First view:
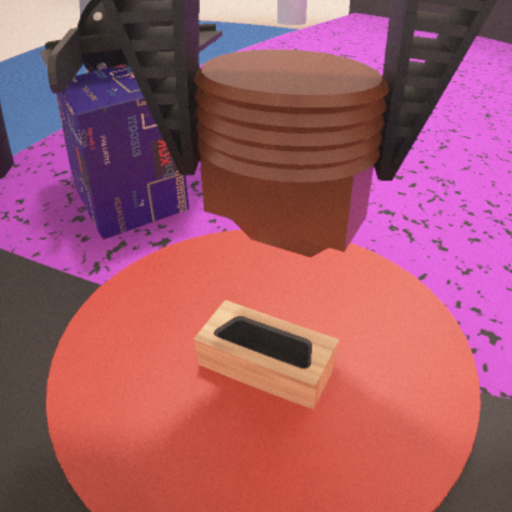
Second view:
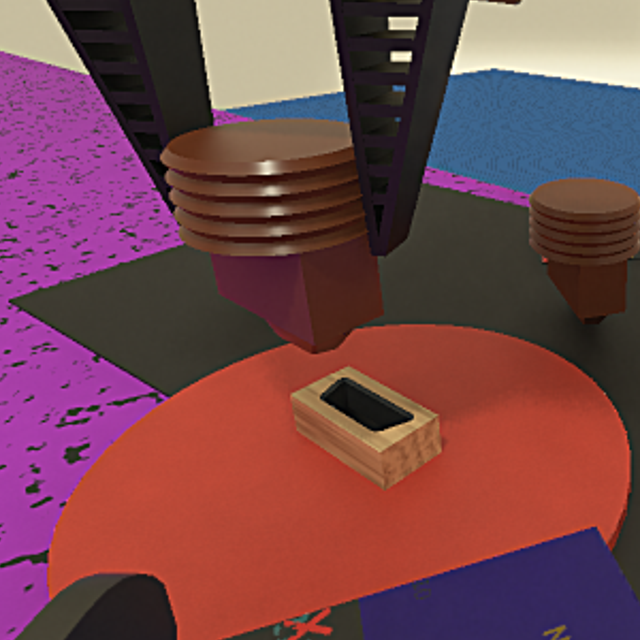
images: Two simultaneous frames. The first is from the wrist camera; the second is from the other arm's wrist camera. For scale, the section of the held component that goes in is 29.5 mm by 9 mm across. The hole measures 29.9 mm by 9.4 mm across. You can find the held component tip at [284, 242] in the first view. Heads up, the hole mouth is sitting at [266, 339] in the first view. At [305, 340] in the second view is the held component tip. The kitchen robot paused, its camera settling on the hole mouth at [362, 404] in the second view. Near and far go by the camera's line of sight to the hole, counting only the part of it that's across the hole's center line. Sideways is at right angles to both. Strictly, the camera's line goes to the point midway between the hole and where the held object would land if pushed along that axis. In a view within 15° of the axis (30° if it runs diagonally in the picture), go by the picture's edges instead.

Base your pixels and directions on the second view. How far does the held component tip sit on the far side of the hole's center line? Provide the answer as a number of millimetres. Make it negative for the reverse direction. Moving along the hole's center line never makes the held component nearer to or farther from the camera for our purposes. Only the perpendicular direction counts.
-7.3
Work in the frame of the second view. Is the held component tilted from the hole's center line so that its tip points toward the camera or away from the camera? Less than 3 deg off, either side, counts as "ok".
ok
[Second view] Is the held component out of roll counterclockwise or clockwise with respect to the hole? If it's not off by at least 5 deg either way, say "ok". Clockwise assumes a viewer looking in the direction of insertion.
ok
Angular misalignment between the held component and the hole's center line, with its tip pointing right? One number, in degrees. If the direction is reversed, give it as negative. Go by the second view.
0
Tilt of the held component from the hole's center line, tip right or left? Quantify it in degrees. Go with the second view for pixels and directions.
0 deg
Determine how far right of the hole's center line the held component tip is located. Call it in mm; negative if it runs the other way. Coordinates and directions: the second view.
-11.3
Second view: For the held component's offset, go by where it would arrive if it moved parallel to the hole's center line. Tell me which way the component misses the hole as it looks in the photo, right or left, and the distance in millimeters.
Left, 11.3 millimeters
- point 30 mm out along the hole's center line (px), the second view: [349, 307]
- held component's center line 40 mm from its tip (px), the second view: [277, 181]
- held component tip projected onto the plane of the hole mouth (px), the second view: [320, 429]
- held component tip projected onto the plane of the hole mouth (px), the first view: [283, 310]
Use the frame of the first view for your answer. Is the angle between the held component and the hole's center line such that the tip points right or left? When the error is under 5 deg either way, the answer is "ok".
ok
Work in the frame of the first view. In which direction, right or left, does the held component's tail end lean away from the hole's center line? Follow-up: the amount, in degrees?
0 deg
